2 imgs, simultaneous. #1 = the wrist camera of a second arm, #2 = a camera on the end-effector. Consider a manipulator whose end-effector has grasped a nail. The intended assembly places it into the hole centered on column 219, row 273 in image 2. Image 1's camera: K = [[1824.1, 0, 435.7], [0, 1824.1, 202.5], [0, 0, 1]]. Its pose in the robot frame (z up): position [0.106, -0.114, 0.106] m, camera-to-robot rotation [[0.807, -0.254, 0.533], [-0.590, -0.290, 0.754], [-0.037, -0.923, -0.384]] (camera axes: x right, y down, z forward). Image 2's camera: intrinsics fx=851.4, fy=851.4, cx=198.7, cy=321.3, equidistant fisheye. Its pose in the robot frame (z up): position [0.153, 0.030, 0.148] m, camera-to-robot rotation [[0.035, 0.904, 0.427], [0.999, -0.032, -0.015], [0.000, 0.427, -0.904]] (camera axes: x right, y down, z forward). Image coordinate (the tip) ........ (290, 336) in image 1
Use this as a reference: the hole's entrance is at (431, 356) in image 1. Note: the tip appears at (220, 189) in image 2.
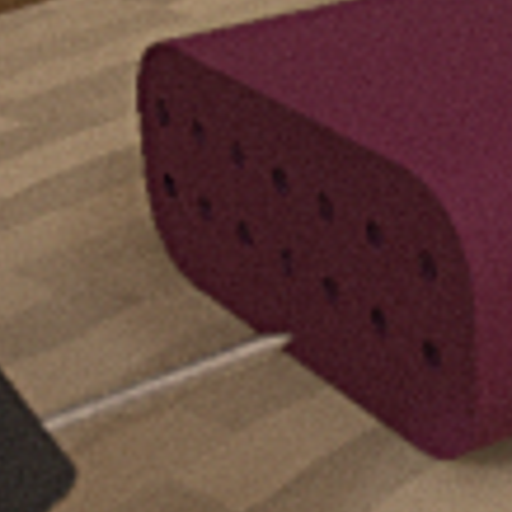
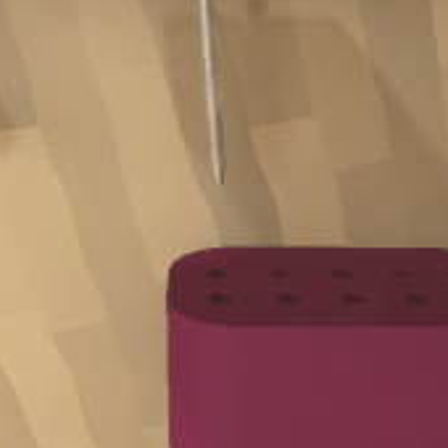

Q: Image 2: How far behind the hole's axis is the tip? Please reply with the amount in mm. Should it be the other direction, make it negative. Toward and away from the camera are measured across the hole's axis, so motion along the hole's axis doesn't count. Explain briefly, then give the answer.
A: Image 2: tip at (220, 189), hole at (219, 273)
Image 1: tip at (290, 336), hole at (431, 356)
Let g be the gap along the axis, d the offset away from image 2's camera, and s the offset to the right in image 2
s ≈ 0.0 mm
In image 2 it looks 12.9 mm out along the axis: 0.93 g + 0.38 d = 12.9
In image 1 it looks -6.6 mm across the axis (down is positive): 0.84 d - 0.55 s = -6.6
Solving: g = 17.1 mm, d = -7.9 mm
=> -7.9
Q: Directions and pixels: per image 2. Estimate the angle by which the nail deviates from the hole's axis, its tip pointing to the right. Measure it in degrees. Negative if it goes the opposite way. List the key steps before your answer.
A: Tip at (220, 189)
20 mm back along its center line: (210, 61)
If it were straight, that would be at (221, 61)
The difference has a component of 10.9 px to the left
At about 6.78 px/mm, that's 10.9 / 6.78 = 1.6 mm
Its back end leans asin(1.6 / 20) = 5° that way, so its tip points to the right
=> 5
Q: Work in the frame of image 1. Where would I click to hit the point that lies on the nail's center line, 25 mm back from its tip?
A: (73, 418)
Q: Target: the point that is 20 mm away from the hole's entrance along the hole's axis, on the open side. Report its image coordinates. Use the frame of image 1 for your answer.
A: (271, 412)
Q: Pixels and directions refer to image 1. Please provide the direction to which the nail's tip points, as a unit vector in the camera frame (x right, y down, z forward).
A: [0.78, -0.27, 0.57]
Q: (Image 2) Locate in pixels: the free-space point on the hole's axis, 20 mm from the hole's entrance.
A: (220, 159)
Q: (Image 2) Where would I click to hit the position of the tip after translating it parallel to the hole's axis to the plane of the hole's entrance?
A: (219, 291)
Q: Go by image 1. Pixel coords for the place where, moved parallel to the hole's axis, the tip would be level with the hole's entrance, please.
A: (429, 291)
